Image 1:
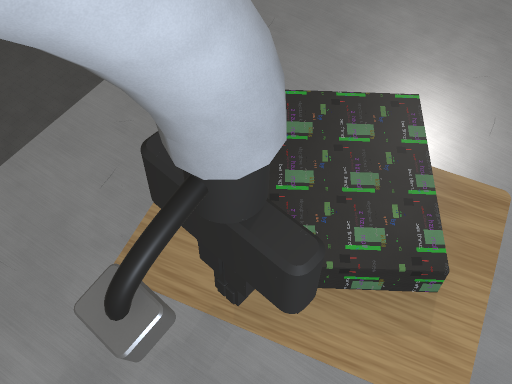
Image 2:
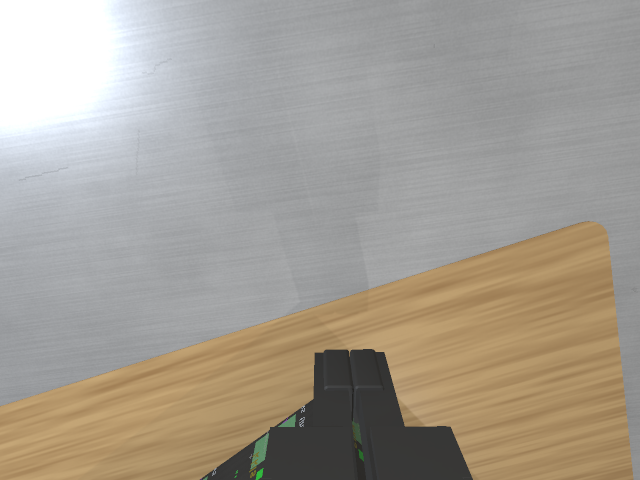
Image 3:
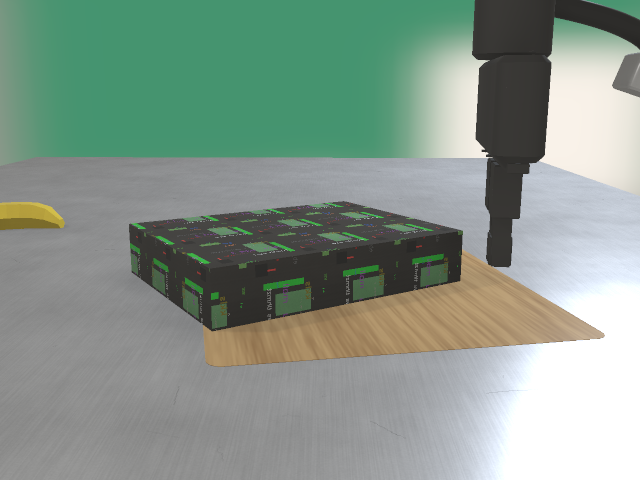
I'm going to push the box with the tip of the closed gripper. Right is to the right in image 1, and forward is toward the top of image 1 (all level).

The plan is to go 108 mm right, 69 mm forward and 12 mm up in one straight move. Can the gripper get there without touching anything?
No
